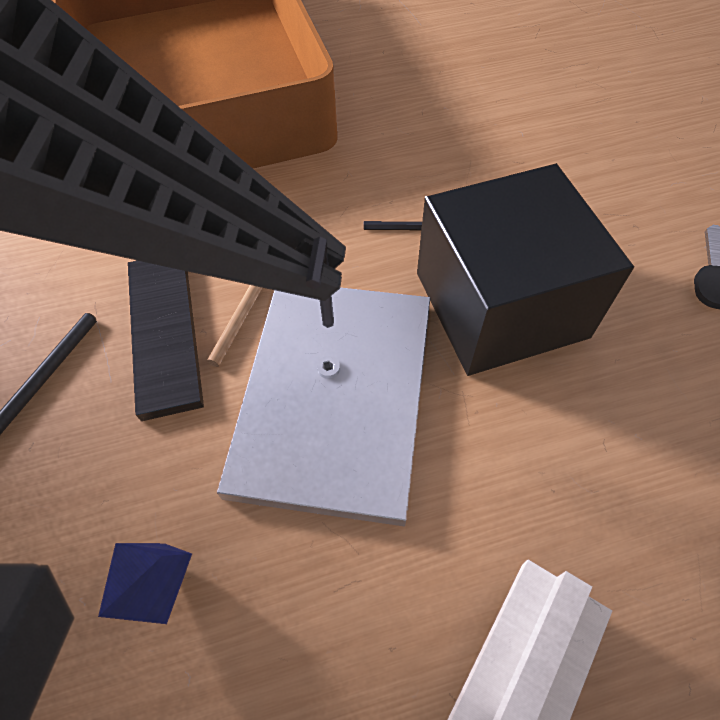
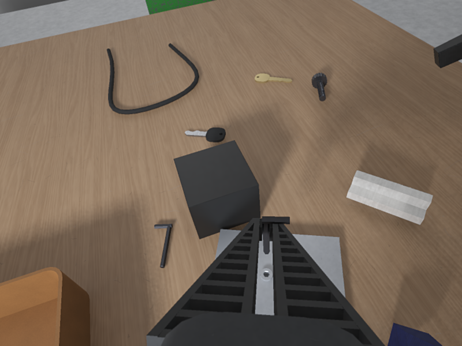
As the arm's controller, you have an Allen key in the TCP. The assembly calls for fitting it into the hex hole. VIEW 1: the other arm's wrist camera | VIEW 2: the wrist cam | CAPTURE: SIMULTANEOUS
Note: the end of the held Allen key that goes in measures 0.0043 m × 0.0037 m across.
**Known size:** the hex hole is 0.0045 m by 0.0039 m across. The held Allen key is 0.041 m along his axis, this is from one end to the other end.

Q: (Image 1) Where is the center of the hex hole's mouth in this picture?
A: (328, 365)
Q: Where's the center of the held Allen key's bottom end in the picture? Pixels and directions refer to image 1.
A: (328, 323)
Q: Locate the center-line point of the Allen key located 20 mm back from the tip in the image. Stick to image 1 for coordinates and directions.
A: (324, 287)
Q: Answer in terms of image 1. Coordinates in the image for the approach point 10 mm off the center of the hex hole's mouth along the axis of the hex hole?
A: (326, 352)
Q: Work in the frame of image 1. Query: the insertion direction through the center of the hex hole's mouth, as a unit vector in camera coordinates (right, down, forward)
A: [0.02, 0.51, 0.86]
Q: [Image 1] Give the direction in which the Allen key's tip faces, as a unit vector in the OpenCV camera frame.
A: [0.02, 0.51, 0.86]
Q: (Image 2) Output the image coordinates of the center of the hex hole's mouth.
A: (266, 274)
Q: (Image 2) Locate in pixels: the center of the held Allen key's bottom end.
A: (266, 251)
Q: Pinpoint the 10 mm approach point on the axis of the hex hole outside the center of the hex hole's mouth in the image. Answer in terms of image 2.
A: (266, 268)
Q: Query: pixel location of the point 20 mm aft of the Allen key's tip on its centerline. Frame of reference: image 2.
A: (266, 236)
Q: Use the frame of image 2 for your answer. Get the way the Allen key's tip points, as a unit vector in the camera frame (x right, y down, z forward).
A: [0.10, 0.66, 0.74]
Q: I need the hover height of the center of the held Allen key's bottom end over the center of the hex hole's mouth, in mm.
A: 30.7 mm
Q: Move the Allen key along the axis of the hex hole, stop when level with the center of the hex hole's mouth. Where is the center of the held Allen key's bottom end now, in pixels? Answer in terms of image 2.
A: (267, 271)
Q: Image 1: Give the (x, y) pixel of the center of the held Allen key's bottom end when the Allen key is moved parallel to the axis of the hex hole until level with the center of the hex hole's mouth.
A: (333, 367)
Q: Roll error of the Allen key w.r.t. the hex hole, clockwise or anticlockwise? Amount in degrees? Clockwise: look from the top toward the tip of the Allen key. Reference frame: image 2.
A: anticlockwise, 3°
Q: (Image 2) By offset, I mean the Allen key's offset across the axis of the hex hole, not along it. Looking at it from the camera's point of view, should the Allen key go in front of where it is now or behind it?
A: front
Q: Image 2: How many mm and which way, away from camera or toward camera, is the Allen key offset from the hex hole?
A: 2.2 mm away from the camera.
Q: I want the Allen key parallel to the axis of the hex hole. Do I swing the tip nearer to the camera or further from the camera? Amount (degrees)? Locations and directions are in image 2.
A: 0°
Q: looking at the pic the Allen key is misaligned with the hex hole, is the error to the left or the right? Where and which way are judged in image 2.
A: to the right
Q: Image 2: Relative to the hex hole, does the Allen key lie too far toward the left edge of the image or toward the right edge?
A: It lies too far toward the right edge.
